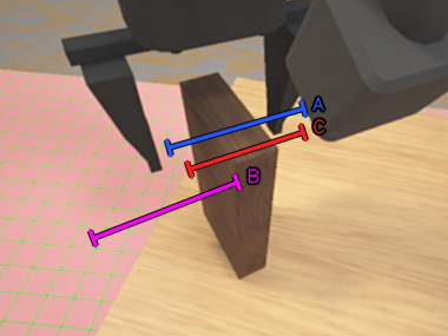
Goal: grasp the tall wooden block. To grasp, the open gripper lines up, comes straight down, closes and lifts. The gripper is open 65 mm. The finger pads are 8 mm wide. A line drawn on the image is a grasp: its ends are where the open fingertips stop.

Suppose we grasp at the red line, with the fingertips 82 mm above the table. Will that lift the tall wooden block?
Yes.
